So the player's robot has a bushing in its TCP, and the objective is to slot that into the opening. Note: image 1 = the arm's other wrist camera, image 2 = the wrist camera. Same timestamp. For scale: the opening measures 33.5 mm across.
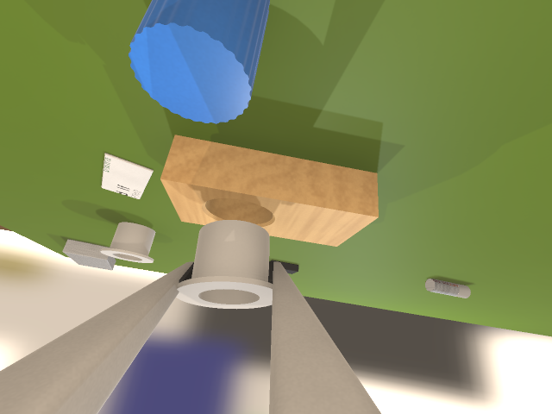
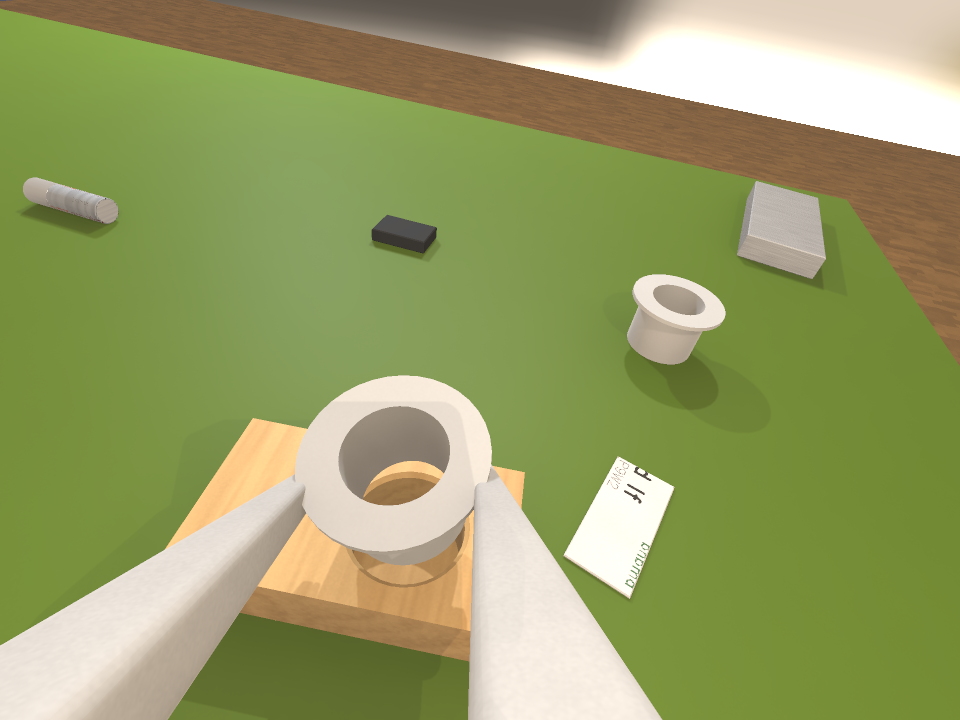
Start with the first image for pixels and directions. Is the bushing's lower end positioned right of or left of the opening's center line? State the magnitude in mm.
0 mm
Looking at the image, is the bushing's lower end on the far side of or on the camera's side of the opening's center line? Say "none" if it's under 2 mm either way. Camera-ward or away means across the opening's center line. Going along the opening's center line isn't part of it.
none
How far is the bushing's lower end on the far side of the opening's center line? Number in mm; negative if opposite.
0
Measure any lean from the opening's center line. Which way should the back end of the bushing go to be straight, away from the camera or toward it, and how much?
Away from the camera, 10 degrees.
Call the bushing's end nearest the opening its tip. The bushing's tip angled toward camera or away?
away
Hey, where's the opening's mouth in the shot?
(238, 214)
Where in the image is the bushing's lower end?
(234, 236)
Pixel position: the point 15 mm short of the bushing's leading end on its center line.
(232, 267)
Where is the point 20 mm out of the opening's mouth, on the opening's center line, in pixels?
(231, 254)
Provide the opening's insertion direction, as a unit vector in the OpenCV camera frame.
[0.12, -0.91, 0.40]
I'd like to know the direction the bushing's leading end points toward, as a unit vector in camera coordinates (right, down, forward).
[0.00, -0.85, 0.53]
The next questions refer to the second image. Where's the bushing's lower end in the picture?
(408, 502)
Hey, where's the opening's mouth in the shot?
(408, 524)
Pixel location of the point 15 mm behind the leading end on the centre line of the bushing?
(401, 478)
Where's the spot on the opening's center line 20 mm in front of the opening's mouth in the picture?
(409, 485)
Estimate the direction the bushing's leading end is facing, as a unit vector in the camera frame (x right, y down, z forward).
[0.00, 0.64, 0.77]
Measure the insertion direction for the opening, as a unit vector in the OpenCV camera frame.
[-0.12, 0.74, 0.67]
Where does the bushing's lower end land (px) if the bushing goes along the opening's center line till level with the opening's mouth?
(407, 524)
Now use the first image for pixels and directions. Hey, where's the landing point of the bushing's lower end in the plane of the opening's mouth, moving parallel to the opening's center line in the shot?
(239, 214)
